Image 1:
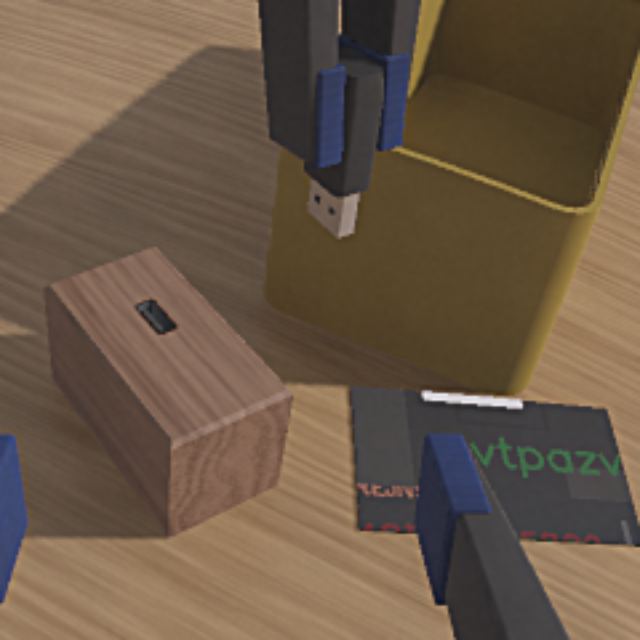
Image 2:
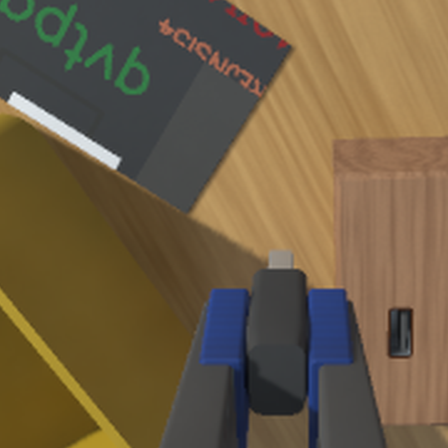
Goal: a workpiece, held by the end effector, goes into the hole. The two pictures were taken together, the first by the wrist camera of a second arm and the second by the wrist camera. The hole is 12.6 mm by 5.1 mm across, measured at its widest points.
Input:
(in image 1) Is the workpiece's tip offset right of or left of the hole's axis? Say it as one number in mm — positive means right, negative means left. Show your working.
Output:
Leading end at (330, 222), hole at (155, 316)
Gap along the axis ≈ 42.4 mm
Pushed straight in, it lands at (307, 353)
Its miss has a component of 154.5 px right
Scale that way ≈ 3.83 px/mm
Offset = 154.5 / 3.83 = 40.3 mm
Answer: 40.3
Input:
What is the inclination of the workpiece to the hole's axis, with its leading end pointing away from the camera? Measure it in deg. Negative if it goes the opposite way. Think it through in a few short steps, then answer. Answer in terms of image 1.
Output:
Leading end at (330, 222)
30 mm back along its center line: (345, 110)
If it were straight, that would be at (349, 110)
The difference has a component of 0.1 px toward the camera
At about 2.29 px/mm, that's 0.1 / 2.29 = 0.0 mm
Its rear end leans asin(0.0 / 30) = 0° that way
Answer: 0
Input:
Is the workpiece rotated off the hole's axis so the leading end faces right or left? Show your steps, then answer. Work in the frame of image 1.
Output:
Leading end at (330, 222)
30 mm back along its center line: (345, 110)
If it were straight, that would be at (349, 110)
The difference has a component of 3.8 px left
At about 4.78 px/mm, that's 3.8 / 4.78 = 0.8 mm
Its rear end leans asin(0.8 / 30) = 2° that way, so its leading end points right
Answer: Right
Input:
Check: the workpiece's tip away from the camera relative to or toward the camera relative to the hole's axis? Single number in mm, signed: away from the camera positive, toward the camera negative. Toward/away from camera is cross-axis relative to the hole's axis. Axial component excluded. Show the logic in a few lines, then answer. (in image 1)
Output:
Image 1: leading end at (330, 222), hole at (155, 316)
Image 2: leading end at (281, 279), hole at (400, 333)
Let g be the gap along the axis, d the offset away from image 1's camera, and s the offset to the right in image 1
s ≈ 40.3 mm
In image 1 it looks 22.6 mm out along the axis: 0.74 g + 0.67 d - 0.07 s = 22.6
In image 2 it looks -20.5 mm across the axis (right is positive): -0.74 d - 0.67 s = -20.5
Solving: g = 42.3 mm, d = -8.8 mm
Answer: -8.8
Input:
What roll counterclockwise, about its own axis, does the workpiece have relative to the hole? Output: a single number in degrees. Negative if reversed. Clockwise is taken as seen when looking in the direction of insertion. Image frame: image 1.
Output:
-2
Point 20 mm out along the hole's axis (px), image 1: (156, 258)
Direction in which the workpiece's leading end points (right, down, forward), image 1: [-0.05, 0.60, 0.80]
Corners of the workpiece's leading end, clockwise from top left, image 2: (269, 250), (293, 250), (293, 307), (270, 307)
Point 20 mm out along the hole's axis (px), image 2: (407, 369)
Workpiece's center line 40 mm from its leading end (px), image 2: (277, 375)
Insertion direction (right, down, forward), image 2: [0.02, -0.43, 0.90]
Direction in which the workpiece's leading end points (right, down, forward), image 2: [0.00, -0.44, 0.90]
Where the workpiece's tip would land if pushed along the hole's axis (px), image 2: (288, 215)
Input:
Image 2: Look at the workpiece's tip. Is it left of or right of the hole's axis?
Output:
Left
